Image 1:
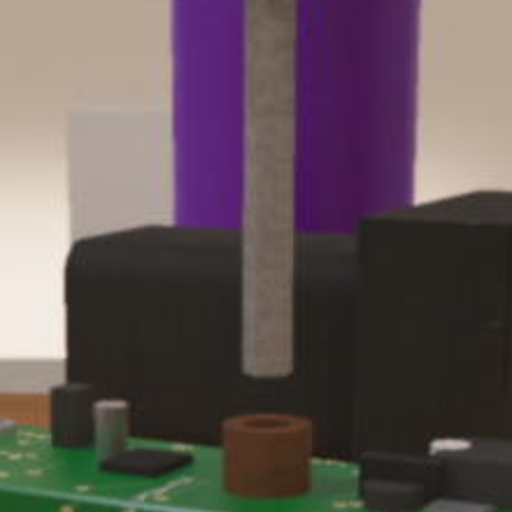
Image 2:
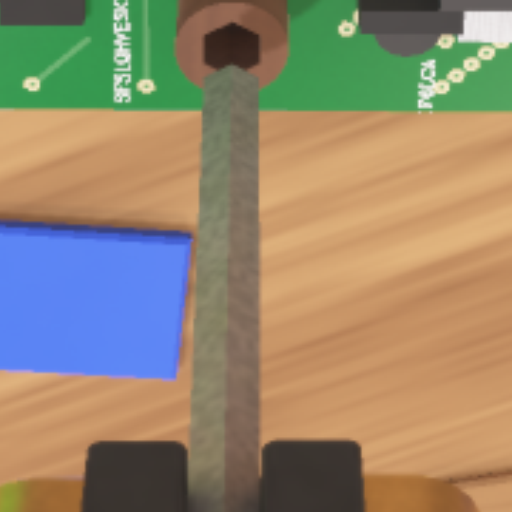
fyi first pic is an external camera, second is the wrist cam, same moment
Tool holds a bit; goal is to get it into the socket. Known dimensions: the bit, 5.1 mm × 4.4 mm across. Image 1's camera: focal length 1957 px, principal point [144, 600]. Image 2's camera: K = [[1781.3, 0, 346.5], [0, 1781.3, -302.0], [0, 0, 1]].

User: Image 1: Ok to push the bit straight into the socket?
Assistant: Yes. It's lined up and straight, so guide it straight in.
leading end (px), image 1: [267, 374]
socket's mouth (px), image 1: [266, 423]
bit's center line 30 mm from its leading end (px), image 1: [269, 80]
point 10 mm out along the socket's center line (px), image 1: [267, 329]
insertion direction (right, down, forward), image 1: [0.01, 0.96, 0.29]
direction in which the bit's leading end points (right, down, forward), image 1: [0.01, 0.96, 0.29]
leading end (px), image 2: [231, 87]
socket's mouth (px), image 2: [231, 49]
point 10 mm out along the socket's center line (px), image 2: [230, 126]
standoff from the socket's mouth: 5.2 mm
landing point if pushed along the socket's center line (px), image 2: [232, 48]
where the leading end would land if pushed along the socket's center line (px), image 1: [267, 423]
